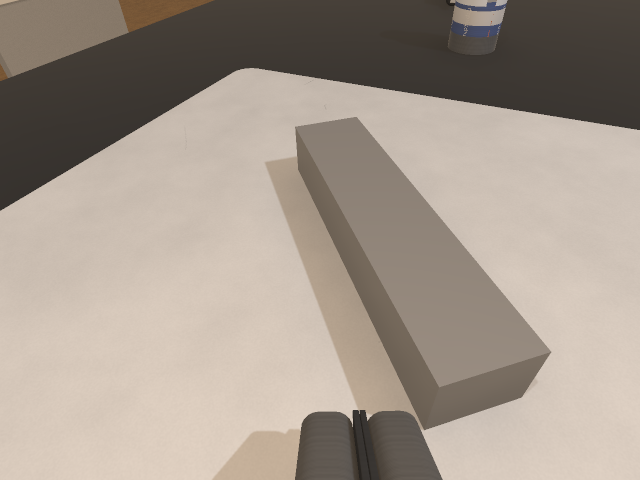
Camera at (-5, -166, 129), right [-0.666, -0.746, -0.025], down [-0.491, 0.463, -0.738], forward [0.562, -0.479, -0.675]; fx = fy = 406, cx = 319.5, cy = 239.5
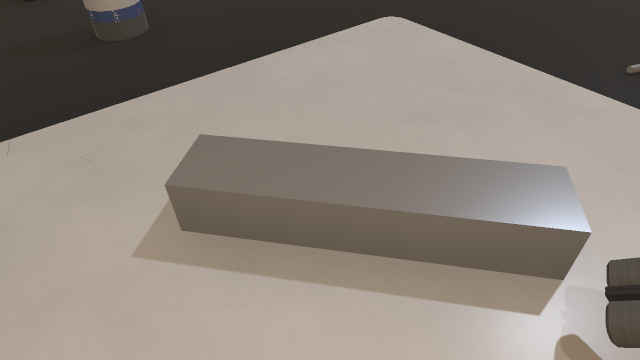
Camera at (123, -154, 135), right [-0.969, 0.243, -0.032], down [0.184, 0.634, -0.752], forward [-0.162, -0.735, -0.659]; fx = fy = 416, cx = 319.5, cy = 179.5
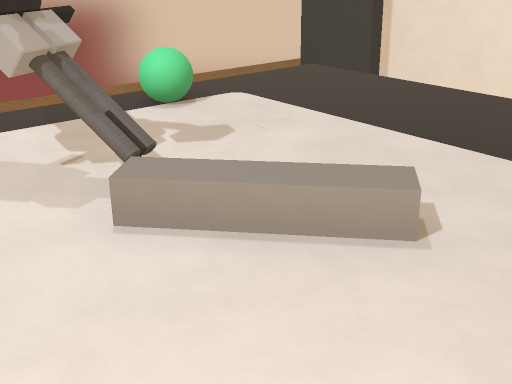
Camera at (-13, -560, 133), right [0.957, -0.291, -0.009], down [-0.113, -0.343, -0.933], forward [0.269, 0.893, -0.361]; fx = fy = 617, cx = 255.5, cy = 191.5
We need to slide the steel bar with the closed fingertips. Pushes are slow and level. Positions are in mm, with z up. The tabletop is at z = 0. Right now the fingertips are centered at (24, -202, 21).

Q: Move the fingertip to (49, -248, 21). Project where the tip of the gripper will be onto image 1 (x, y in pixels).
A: (400, 282)

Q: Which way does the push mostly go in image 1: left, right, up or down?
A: up

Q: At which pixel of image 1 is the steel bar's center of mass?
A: (380, 229)

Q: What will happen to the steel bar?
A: It slides, and turns counterclockwise by about 15° (seen from above).
